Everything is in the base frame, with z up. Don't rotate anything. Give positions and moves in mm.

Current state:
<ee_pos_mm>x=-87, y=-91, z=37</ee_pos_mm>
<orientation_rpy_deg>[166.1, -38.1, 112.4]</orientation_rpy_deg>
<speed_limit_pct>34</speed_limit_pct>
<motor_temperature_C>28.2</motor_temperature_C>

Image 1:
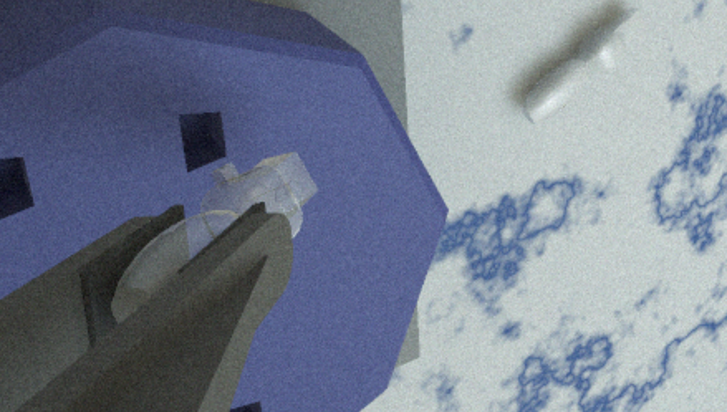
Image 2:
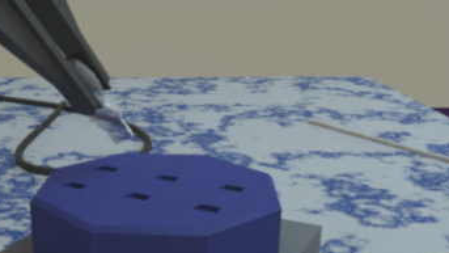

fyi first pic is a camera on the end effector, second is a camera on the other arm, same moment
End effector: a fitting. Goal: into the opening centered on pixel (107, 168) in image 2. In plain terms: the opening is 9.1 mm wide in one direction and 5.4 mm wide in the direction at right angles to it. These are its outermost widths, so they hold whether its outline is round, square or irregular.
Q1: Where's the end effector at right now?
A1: x=-87, y=-91, z=37
